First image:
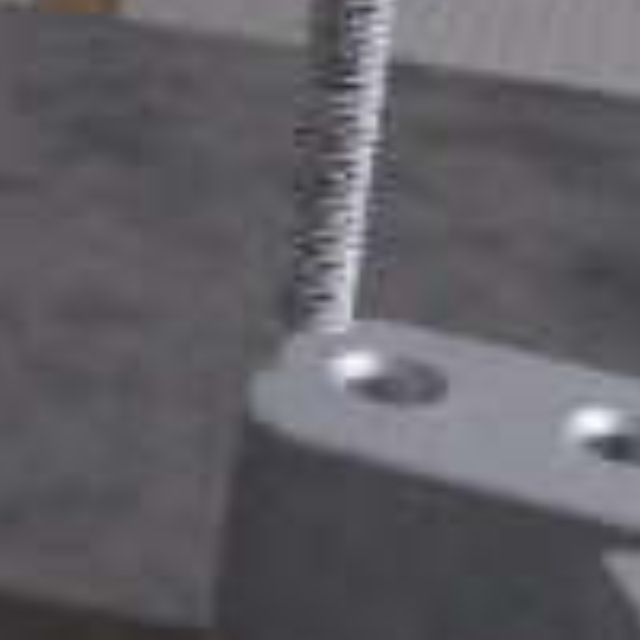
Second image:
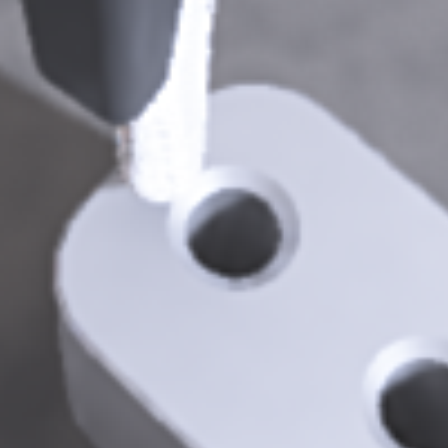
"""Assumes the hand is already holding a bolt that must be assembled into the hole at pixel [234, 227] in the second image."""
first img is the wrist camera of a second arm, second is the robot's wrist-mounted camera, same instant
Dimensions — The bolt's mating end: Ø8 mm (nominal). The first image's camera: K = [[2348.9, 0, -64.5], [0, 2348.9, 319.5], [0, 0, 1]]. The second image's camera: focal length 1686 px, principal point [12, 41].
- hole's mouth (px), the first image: [389, 378]
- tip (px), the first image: [311, 319]
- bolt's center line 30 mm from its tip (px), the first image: [348, 27]
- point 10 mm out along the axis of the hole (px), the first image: [404, 285]
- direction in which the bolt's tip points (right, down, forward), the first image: [-0.05, 0.92, 0.39]
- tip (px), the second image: [159, 163]
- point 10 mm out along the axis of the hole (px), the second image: [240, 189]
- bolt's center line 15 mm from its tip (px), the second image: [159, 96]
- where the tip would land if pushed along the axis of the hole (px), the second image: [158, 182]
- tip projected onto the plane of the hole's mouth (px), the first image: [304, 364]
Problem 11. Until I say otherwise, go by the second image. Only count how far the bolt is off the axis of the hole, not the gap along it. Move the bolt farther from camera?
No
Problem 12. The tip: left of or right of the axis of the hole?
left
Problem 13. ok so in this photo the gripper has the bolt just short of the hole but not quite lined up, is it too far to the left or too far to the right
too far to the left
